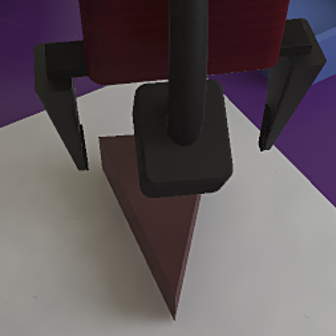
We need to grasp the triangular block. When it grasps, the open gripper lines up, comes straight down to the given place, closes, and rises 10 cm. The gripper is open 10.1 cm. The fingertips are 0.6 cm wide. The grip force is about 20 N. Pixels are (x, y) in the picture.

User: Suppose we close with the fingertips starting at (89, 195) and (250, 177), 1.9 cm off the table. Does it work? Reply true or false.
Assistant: true
